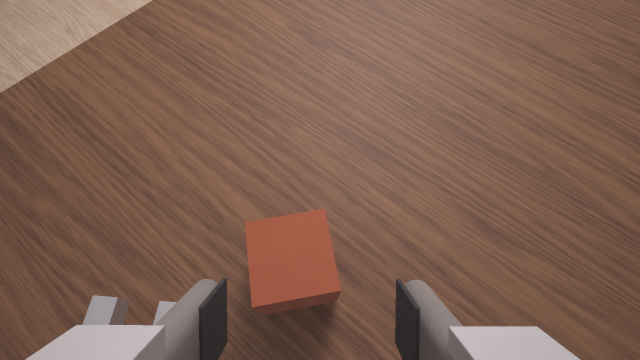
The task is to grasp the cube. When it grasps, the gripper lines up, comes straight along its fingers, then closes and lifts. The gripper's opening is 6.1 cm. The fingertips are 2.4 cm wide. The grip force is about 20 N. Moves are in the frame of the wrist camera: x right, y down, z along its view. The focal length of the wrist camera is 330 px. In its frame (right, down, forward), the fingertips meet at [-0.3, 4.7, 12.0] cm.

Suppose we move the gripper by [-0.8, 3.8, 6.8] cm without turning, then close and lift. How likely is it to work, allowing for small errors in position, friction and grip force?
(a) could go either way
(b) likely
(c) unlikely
c
